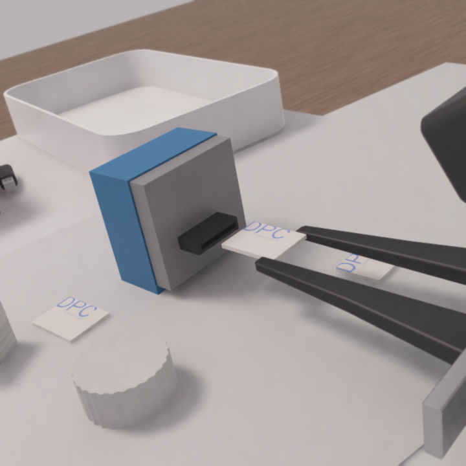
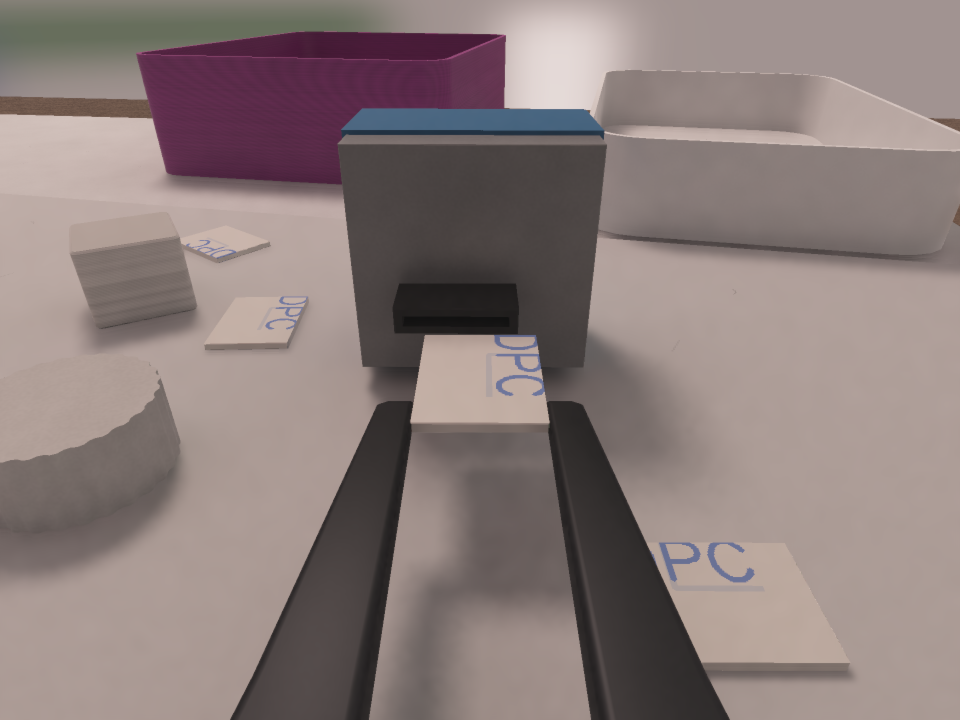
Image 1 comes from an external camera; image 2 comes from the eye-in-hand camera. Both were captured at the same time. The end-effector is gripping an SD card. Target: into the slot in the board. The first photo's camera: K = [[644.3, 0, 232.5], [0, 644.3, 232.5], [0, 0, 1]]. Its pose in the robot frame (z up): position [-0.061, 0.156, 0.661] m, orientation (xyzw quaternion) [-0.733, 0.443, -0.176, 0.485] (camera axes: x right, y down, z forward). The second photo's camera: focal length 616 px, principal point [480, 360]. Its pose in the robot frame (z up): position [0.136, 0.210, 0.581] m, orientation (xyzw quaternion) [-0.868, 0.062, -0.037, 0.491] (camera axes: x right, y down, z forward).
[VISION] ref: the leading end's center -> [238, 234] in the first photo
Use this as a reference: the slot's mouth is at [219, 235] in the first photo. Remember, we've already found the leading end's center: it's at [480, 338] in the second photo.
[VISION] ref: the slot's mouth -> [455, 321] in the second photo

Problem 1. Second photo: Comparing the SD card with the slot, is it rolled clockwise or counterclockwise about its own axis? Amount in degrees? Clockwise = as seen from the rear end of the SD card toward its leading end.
0°
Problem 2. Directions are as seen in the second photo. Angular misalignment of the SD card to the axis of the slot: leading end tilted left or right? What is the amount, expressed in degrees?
0°
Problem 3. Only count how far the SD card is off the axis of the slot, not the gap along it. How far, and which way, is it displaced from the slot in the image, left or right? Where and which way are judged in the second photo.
5.6 mm right
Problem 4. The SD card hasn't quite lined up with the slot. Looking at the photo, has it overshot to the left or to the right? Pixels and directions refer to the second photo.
It has overshot to the right.
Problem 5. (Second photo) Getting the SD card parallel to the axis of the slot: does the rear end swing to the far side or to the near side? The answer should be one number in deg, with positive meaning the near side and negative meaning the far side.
0
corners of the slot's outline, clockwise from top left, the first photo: [201, 245], [235, 222], [236, 226], [202, 250]
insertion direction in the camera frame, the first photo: [-0.73, -0.20, 0.65]
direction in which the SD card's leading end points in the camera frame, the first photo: [-0.73, -0.20, 0.65]
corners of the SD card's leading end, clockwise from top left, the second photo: [425, 334], [535, 334], [535, 343], [425, 342]
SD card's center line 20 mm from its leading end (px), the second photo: [480, 389]
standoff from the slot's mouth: 7.5 mm
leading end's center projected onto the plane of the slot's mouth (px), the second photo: [480, 322]
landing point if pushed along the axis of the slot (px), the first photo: [226, 231]
